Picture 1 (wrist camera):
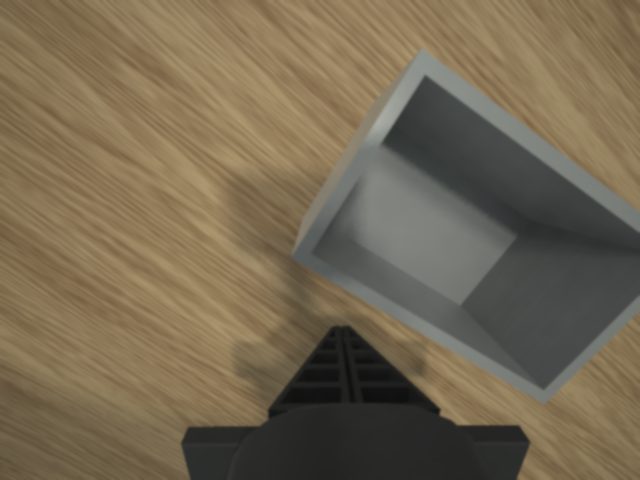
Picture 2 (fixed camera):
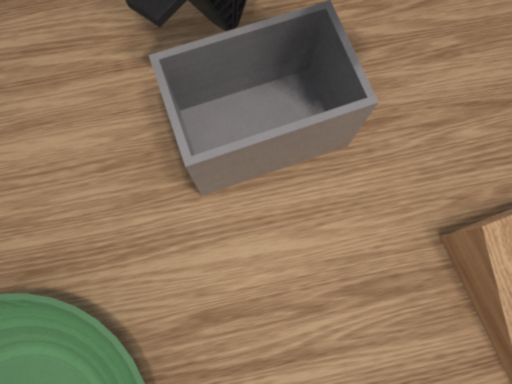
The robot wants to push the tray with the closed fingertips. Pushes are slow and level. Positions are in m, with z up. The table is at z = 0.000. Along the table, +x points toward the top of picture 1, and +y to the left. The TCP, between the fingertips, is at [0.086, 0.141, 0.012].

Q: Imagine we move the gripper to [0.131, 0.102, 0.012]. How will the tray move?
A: It slides, and turns counterclockwise by about 30° (seen from above).

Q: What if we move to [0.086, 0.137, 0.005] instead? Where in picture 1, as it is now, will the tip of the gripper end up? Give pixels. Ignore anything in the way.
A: [347, 329]

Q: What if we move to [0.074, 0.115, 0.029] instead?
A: [399, 382]

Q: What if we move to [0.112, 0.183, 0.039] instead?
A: [237, 319]
